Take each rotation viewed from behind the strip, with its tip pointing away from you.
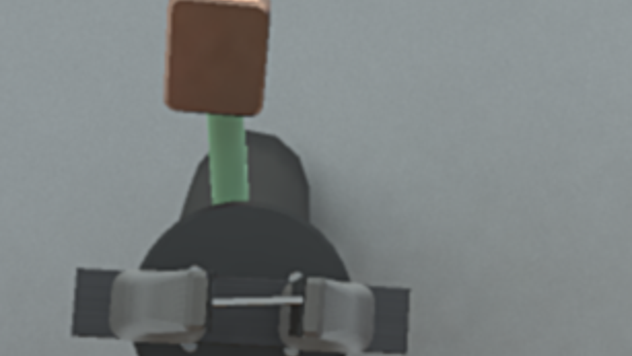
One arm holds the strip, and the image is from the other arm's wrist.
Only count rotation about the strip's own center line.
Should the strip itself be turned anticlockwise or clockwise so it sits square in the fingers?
anticlockwise
